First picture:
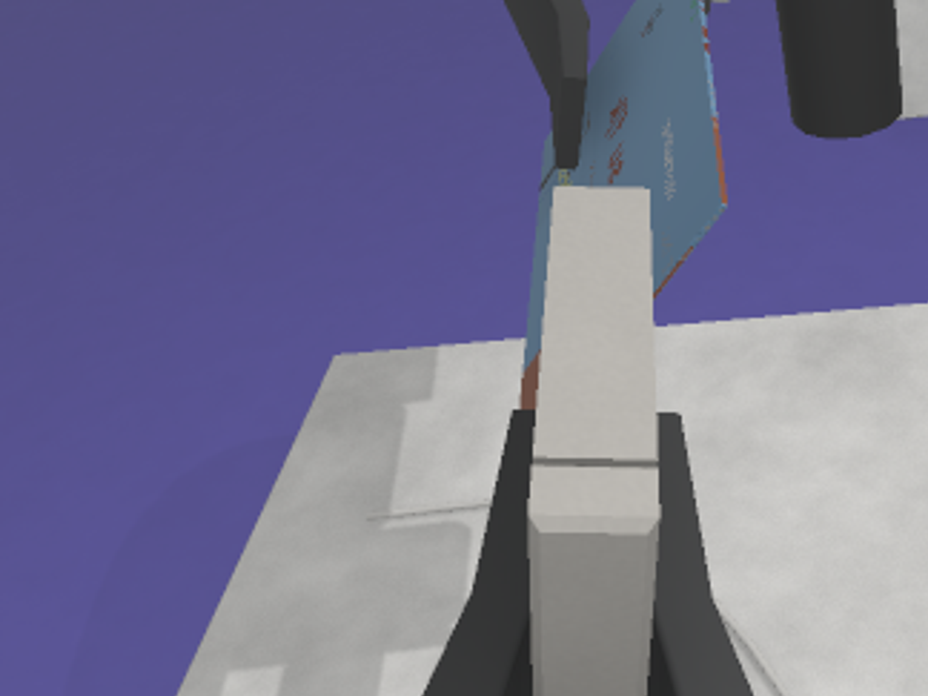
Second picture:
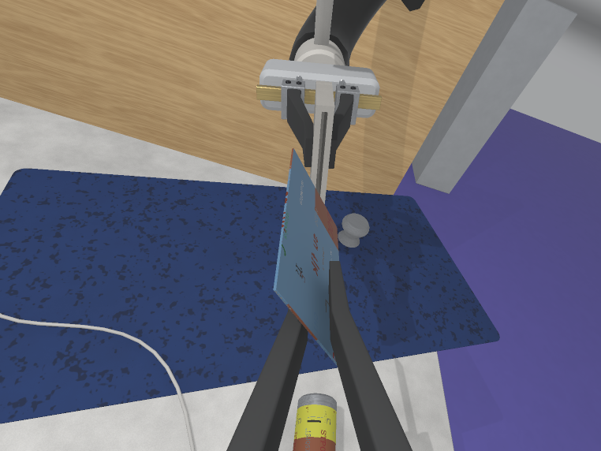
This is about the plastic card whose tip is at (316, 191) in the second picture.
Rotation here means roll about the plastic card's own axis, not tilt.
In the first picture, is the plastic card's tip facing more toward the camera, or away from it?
Toward
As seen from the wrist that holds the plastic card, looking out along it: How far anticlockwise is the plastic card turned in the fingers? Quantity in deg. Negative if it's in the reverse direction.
24
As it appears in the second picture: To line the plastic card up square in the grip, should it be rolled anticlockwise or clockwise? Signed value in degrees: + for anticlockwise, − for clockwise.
-24
